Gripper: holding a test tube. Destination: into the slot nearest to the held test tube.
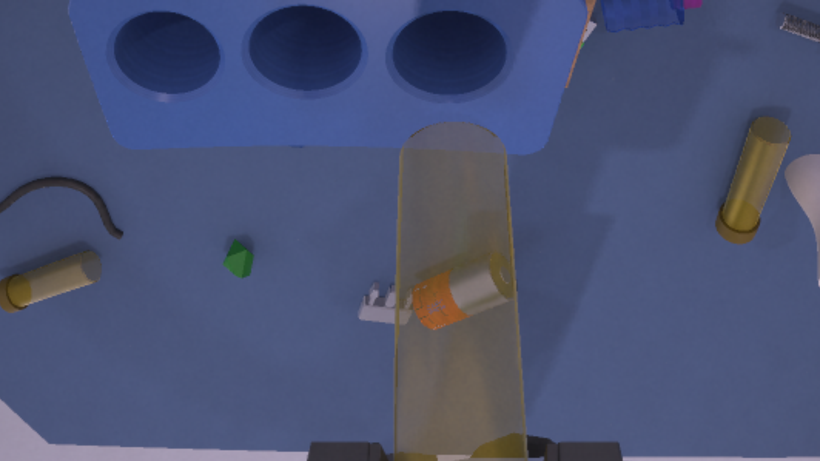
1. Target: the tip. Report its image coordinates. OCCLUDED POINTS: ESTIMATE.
(453, 154)
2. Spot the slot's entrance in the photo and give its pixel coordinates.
(449, 59)
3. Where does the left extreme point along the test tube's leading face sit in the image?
(405, 156)
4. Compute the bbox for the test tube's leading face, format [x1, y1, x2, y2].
[405, 121, 501, 184]
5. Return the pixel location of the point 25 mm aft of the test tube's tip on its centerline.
(455, 256)
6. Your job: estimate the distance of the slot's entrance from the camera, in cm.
15.3 cm
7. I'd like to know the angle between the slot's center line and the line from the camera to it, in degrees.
40
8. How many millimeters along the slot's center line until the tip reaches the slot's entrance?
18.9 mm
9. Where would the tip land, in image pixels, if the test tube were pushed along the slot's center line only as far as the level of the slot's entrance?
(452, 91)
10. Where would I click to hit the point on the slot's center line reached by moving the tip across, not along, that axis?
(450, 121)
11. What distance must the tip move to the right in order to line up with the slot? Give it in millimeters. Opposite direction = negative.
-0.5
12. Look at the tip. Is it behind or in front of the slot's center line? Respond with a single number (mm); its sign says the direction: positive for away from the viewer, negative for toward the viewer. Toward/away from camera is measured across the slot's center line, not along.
+9.5
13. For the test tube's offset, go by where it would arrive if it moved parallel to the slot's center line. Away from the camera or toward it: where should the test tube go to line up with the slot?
Toward it
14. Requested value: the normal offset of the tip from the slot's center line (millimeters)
9.5
